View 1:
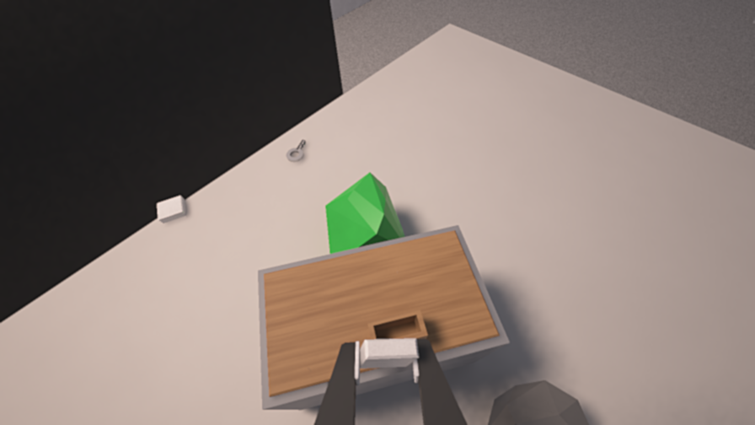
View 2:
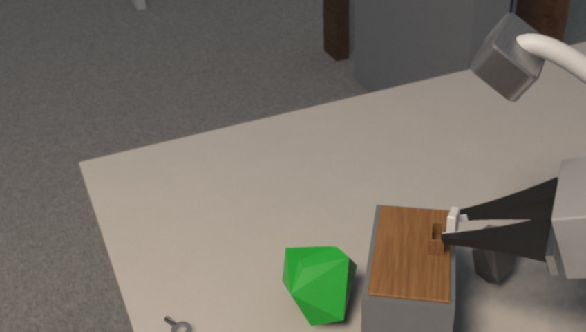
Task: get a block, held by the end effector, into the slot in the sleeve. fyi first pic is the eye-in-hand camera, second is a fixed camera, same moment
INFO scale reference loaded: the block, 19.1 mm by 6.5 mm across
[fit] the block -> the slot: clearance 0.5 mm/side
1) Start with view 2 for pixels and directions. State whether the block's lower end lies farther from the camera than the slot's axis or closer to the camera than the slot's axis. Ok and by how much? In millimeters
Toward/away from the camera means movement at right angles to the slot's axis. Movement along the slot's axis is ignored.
Closer, 8.9 mm

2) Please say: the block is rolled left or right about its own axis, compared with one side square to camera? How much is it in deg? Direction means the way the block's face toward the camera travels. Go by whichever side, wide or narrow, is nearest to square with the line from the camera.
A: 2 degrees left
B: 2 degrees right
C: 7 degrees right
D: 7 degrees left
D

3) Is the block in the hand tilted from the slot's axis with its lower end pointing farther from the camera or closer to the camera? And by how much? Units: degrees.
Closer, 11 degrees

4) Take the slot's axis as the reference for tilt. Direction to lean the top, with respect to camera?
Toward the camera.

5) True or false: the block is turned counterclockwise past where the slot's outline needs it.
False

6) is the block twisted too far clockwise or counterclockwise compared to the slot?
clockwise

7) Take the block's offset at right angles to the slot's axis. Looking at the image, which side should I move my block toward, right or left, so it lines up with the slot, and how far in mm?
Left, 11.3 mm

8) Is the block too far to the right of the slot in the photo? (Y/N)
Y

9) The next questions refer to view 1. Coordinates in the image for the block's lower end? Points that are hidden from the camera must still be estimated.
[382, 359]

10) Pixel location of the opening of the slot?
[397, 328]

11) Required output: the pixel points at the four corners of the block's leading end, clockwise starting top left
[361, 353], [402, 352], [403, 364], [361, 366]

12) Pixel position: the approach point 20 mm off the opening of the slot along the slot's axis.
[398, 316]

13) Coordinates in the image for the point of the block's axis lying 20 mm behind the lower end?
[391, 348]

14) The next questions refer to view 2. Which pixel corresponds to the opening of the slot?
[436, 231]

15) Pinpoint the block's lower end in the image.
[451, 237]

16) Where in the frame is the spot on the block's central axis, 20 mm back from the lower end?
[453, 213]

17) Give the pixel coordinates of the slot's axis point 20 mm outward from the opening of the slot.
[438, 210]

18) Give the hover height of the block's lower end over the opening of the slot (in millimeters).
3.1 mm

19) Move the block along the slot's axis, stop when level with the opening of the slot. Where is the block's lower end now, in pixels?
[451, 240]

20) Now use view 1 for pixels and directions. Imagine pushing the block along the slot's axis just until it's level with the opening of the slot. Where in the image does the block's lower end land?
[382, 360]

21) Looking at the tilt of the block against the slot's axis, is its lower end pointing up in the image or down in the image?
Down
